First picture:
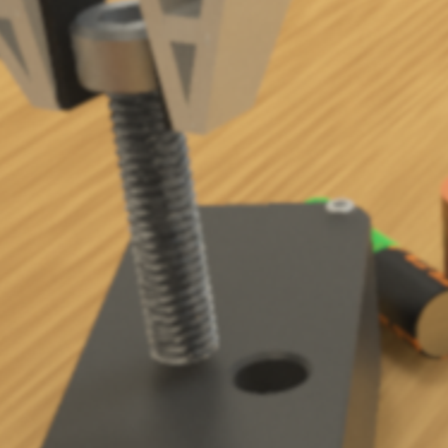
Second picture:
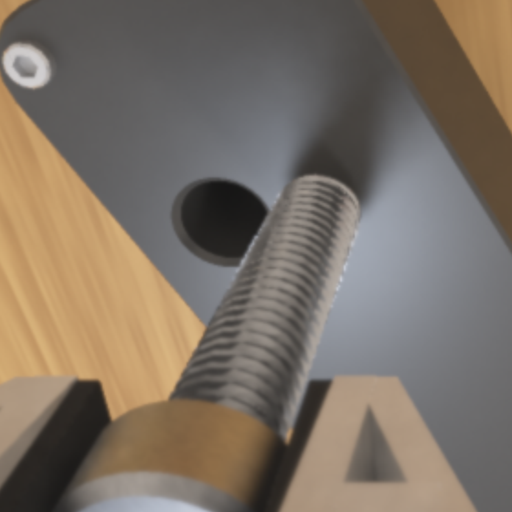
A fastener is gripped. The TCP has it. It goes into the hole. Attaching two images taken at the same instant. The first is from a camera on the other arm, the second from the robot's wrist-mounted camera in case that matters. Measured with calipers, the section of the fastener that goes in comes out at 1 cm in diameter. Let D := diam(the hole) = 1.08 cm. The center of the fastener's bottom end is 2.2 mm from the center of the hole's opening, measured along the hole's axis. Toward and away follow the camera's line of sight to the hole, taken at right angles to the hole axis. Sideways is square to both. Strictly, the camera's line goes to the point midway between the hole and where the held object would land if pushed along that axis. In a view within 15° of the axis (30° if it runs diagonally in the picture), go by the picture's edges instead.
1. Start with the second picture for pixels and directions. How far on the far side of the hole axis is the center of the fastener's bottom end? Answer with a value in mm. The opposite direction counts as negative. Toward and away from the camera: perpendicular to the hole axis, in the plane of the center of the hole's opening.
-9.4
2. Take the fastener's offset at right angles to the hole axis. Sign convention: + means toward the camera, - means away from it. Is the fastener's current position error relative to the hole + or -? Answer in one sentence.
The error is +.
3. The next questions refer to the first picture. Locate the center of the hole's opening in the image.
(269, 372)
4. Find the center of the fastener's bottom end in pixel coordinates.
(185, 350)
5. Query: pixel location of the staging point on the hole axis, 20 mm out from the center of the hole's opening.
(255, 245)
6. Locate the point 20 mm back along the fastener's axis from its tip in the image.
(164, 222)
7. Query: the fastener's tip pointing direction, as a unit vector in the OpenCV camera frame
[0.05, 0.84, 0.54]
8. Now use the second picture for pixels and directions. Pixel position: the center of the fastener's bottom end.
(319, 210)
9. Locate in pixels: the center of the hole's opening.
(223, 223)
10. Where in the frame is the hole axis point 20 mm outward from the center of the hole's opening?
(156, 323)
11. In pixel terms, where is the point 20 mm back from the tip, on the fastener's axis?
(275, 311)
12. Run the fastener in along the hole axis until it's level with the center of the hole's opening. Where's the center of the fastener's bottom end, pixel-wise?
(324, 201)
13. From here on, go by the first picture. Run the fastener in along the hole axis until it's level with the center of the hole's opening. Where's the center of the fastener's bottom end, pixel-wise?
(187, 363)
